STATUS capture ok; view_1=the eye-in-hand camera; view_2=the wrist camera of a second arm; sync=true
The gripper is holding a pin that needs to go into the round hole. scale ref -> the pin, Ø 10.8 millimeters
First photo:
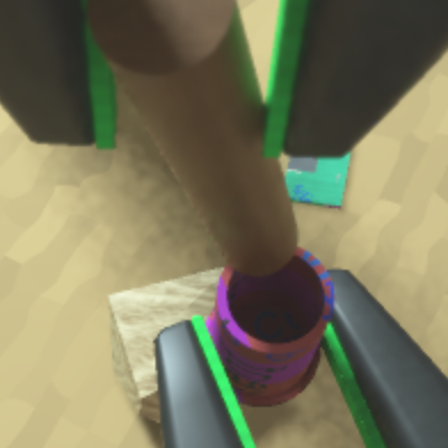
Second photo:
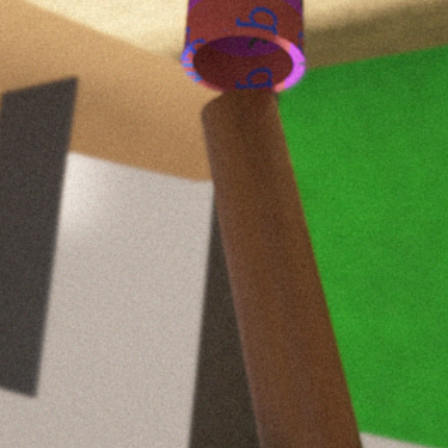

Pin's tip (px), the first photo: (258, 236)
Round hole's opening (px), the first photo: (275, 296)
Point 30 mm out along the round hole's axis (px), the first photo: (302, 205)
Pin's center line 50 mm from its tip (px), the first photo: (197, 93)
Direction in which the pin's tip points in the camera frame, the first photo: [0.12, 0.12, 0.98]
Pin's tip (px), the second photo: (238, 110)
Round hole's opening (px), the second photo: (243, 65)
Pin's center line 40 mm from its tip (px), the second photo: (304, 415)
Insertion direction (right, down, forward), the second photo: [0.02, -0.90, 0.44]
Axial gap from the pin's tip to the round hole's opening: 2.4 mm
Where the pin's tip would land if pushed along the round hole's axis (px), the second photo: (239, 95)
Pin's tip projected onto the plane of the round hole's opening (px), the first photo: (256, 243)
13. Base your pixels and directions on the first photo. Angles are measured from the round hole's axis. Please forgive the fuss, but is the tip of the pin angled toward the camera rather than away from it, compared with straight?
No
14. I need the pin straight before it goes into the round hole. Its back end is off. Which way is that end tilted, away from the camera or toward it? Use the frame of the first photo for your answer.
Toward the camera.
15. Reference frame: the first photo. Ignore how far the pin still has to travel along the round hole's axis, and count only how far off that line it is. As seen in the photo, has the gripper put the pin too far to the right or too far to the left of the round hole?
It has put it too far to the left.
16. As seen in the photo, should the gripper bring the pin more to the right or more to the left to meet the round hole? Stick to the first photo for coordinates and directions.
It should bring it more to the right.
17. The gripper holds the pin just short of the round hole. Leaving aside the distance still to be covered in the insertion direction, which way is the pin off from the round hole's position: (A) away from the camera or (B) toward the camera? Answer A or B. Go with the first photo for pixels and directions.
A
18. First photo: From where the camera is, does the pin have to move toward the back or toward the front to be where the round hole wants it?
front
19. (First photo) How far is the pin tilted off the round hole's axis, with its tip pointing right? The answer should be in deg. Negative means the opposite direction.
9
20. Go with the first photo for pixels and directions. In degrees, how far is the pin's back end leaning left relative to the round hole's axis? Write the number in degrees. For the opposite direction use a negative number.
9
